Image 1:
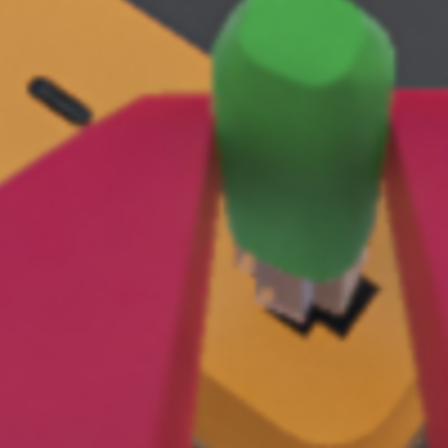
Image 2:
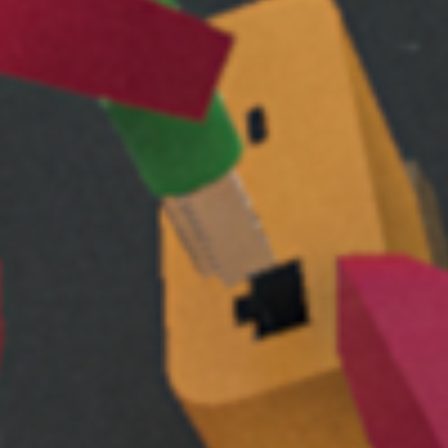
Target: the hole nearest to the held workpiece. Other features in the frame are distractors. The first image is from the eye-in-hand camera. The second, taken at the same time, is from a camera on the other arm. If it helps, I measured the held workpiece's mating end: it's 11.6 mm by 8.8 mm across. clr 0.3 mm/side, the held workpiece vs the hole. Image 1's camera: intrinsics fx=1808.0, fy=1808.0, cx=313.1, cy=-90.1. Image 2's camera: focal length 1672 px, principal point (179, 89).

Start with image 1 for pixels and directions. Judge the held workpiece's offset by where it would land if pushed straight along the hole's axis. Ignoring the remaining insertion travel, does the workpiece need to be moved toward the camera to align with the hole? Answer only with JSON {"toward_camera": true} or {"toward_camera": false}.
{"toward_camera": false}
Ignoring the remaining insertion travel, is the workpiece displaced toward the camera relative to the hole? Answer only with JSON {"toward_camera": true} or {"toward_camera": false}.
{"toward_camera": true}
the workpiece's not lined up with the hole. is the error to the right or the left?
to the left
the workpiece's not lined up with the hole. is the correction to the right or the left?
to the right
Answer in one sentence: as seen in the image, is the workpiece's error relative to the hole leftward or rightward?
Its error is leftward.
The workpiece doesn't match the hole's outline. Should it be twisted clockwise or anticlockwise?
clockwise
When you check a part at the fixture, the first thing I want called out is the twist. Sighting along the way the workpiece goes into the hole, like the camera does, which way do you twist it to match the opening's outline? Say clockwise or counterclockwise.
clockwise
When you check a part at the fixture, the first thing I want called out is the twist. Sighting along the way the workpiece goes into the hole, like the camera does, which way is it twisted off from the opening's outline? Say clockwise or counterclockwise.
counterclockwise
